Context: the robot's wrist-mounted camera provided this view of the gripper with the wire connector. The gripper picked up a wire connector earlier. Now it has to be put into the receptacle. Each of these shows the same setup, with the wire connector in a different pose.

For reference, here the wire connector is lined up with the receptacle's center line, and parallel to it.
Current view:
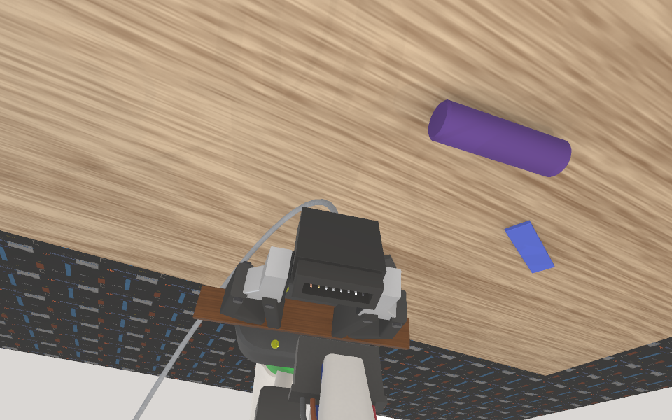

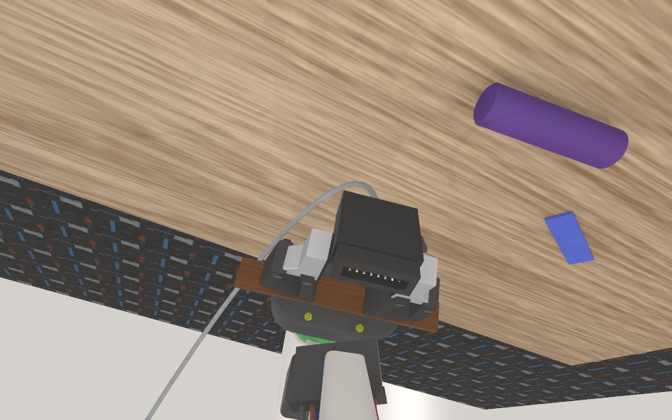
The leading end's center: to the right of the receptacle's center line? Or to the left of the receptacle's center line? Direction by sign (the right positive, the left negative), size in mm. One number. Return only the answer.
-12.0

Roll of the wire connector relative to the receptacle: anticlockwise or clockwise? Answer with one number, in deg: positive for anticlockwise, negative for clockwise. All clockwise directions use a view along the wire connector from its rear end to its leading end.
24

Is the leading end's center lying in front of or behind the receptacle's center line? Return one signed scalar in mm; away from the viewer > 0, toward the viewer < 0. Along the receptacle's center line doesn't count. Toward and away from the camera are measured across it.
-0.8

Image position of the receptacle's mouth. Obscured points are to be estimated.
(374, 278)

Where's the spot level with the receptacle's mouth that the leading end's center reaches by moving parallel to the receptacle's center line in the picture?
(344, 275)

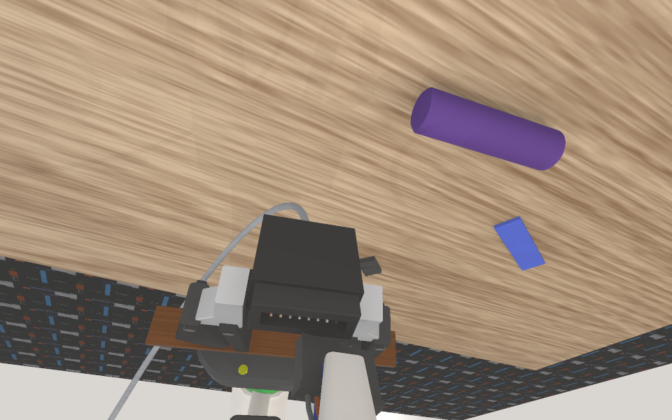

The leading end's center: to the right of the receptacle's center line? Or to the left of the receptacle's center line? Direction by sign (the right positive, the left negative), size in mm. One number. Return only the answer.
10.0

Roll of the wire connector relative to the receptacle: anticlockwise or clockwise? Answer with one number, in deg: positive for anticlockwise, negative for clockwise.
-16

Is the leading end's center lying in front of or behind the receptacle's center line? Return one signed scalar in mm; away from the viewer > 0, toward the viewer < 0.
12.9

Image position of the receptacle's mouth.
(304, 323)

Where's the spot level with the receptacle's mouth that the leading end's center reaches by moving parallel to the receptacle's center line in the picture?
(335, 346)
